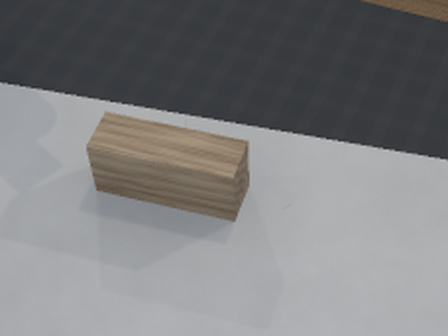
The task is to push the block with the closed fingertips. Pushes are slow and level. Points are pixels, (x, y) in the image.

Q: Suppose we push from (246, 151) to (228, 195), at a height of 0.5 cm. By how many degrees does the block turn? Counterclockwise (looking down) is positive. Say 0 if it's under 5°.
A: -32

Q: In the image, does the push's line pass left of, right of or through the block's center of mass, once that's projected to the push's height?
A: Right of it

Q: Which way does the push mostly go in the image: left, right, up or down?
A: down
